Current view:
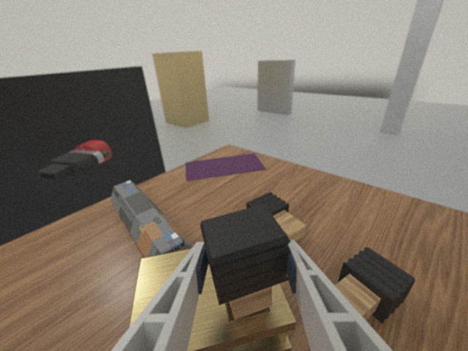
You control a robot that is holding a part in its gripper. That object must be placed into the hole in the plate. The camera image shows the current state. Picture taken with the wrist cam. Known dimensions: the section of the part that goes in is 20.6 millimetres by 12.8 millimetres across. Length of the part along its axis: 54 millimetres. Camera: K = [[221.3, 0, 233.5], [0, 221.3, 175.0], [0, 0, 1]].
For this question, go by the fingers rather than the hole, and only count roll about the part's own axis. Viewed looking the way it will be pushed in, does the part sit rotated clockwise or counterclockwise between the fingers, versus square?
counterclockwise
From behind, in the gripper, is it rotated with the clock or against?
against
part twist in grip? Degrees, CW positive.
-18°
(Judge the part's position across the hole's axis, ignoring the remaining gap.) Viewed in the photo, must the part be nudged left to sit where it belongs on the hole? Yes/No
Yes
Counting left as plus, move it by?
1.9 mm
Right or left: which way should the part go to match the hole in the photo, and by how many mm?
Left, 1.9 mm
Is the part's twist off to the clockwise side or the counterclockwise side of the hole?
counterclockwise
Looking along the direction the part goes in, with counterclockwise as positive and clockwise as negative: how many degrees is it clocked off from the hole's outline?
4°
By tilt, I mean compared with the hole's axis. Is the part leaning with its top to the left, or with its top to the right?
Top to the left
